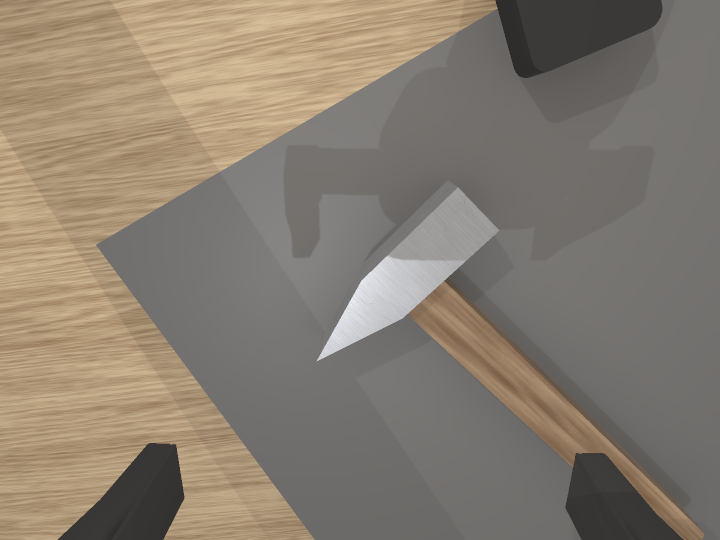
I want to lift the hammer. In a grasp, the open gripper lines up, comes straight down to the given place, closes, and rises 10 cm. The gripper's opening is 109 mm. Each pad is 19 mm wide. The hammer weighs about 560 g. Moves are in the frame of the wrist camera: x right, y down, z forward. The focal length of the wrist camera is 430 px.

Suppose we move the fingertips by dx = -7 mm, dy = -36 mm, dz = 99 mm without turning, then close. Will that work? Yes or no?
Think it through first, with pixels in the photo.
Open fingertips: [248, 311] and [461, 314]
Their height above the table: 16 mm
Way in: a finger hits the hammer at [465, 301].
Answer: No

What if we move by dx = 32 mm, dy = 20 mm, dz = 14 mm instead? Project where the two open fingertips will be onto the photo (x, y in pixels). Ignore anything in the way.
[300, 512] and [650, 521]

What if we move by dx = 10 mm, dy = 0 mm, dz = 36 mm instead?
[250, 425] and [549, 431]

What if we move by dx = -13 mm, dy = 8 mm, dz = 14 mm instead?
[159, 476] and [506, 484]
